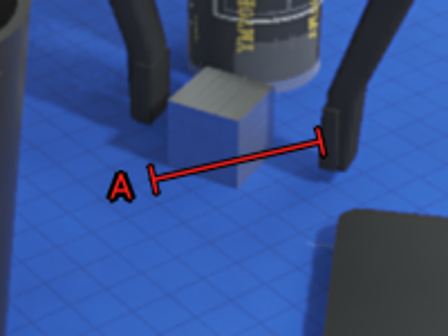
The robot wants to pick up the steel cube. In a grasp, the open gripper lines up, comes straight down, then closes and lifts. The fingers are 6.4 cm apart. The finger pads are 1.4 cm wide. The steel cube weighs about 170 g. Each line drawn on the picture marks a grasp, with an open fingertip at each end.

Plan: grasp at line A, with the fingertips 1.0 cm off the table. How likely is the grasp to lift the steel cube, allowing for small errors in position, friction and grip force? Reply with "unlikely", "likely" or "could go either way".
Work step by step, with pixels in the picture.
Open fingertips: [153, 179] and [320, 141]
Way in: clear.
The fingers overlap it by 1.8 cm from their tips.
They meet a corner or a slope.
That's too steep for friction to hold.
Answer: unlikely
